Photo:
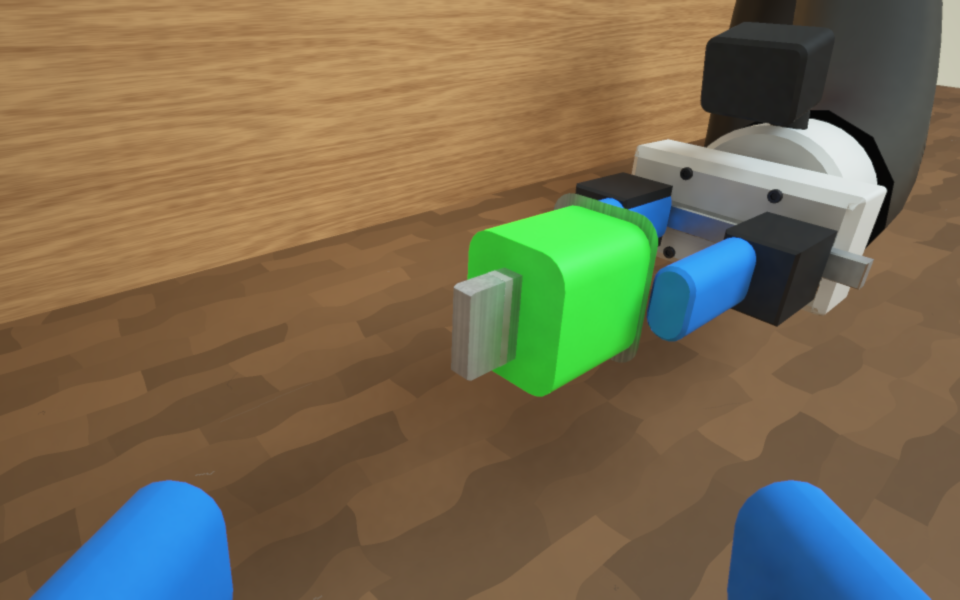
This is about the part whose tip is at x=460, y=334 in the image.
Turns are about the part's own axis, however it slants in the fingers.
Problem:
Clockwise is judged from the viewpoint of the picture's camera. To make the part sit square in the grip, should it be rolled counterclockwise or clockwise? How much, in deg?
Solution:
1 degree clockwise
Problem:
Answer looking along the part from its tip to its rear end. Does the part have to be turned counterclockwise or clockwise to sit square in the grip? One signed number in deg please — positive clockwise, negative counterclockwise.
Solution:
1
